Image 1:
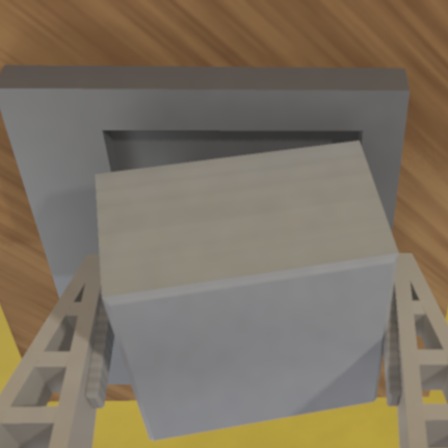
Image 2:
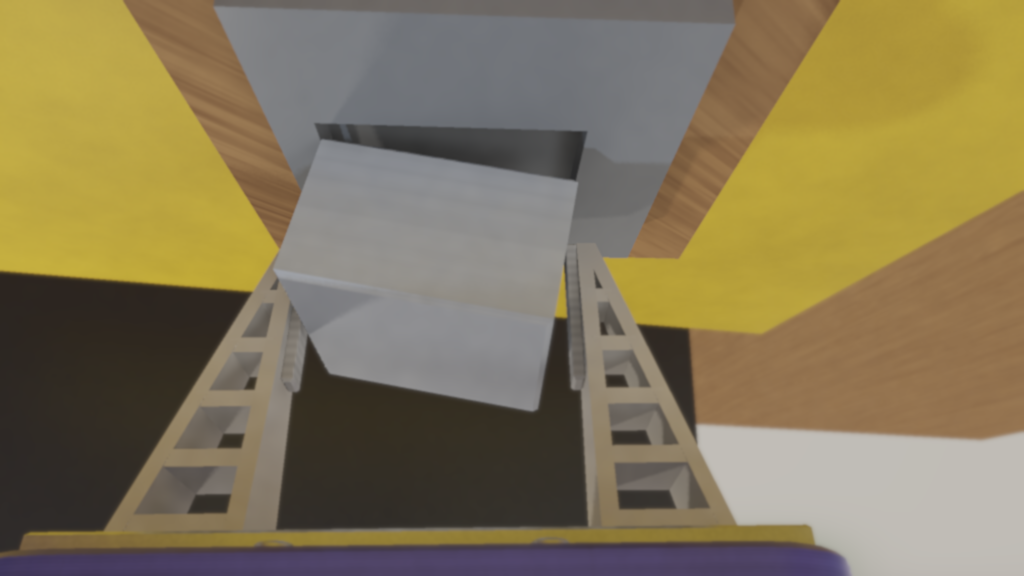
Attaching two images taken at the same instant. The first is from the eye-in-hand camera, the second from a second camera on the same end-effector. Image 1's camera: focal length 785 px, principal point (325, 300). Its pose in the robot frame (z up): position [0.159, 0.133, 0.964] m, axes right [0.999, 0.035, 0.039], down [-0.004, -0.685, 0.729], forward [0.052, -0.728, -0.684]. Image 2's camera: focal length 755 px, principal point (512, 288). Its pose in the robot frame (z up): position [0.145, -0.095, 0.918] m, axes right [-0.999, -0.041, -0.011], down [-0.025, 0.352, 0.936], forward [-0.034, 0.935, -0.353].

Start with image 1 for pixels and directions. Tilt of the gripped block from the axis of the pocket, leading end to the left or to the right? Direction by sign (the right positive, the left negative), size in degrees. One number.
-11

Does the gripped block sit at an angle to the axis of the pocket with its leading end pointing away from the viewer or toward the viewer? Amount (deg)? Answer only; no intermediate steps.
Toward, 5°

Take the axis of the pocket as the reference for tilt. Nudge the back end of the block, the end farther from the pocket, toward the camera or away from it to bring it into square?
Toward the camera

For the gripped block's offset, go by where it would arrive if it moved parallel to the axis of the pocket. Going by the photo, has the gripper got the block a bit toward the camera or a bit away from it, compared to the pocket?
A bit toward the camera, 2 mm.

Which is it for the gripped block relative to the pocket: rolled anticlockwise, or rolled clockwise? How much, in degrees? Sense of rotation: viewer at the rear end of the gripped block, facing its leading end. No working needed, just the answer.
Anticlockwise, 1°

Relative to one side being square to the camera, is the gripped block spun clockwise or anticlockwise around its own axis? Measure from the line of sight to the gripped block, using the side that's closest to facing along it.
Clockwise
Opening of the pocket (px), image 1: (239, 228)
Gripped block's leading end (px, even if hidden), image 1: (238, 240)
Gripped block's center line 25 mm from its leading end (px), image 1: (259, 352)
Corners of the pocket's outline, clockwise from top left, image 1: (102, 130), (362, 130), (349, 306), (139, 307)
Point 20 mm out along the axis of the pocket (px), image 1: (235, 304)
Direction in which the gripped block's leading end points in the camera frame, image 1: [-0.21, -0.78, 0.58]
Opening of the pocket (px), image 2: (456, 191)
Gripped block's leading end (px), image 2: (455, 224)
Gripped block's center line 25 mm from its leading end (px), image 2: (424, 344)
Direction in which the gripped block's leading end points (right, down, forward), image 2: [0.18, -0.87, 0.45]
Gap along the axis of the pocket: 6 mm
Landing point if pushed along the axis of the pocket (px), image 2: (456, 196)
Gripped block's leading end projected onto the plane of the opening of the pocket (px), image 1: (239, 219)
